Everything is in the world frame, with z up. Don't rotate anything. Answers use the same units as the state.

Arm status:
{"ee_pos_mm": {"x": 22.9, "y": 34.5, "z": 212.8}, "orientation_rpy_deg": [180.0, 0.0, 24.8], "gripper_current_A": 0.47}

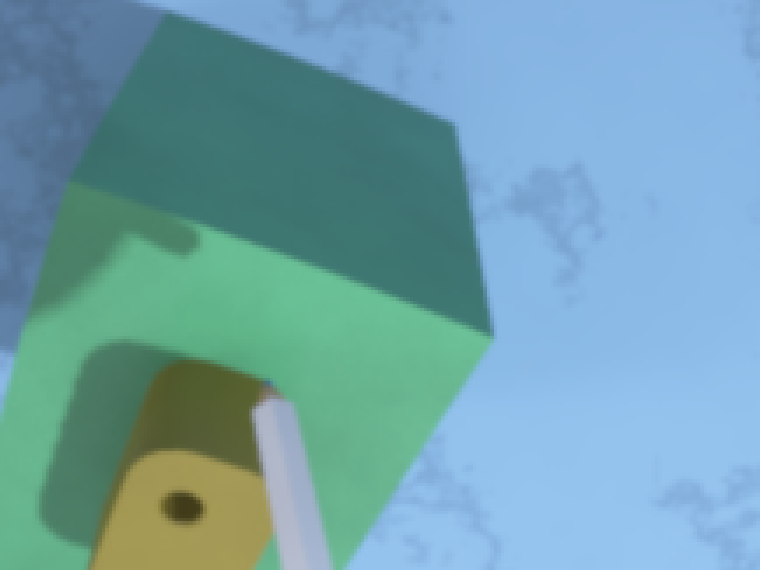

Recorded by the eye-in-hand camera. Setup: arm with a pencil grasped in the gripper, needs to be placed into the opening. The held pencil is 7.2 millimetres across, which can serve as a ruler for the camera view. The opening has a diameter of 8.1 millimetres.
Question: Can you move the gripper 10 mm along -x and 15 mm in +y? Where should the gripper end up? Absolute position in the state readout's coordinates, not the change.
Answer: {"x": 12.9, "y": 49.5, "z": 212.8}
